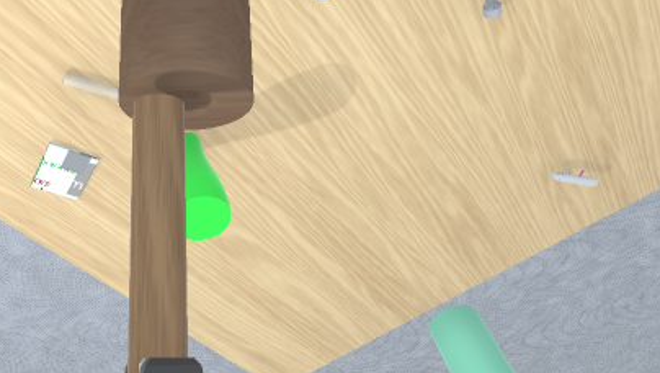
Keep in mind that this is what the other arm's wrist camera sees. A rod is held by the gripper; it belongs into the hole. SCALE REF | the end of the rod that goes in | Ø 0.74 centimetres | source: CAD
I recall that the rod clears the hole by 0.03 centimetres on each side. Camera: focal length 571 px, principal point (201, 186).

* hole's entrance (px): (186, 103)
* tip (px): (158, 106)
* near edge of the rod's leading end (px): (158, 93)
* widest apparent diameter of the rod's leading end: 51 px
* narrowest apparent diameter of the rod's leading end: 24 px
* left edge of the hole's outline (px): (160, 103)
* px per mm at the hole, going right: 6.4
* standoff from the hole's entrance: 3.2 mm
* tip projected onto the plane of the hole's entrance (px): (159, 86)
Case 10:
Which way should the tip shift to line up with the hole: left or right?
right
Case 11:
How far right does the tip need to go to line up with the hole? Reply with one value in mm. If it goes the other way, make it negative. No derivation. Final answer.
4.1
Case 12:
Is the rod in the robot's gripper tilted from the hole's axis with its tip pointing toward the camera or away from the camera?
away
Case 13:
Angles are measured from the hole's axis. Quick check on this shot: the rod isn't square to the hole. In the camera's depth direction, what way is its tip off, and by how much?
Away from the camera, 2°
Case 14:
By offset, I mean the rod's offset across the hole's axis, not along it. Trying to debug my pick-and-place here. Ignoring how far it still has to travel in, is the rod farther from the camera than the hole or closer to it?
Closer
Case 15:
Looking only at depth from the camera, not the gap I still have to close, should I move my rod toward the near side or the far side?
Toward the far side.
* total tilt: 2 degrees
